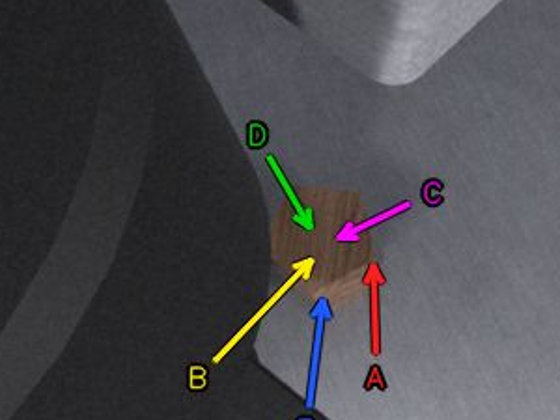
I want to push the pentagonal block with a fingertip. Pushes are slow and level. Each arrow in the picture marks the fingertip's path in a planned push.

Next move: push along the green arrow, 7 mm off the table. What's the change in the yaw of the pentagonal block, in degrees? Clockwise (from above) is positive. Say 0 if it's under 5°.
0
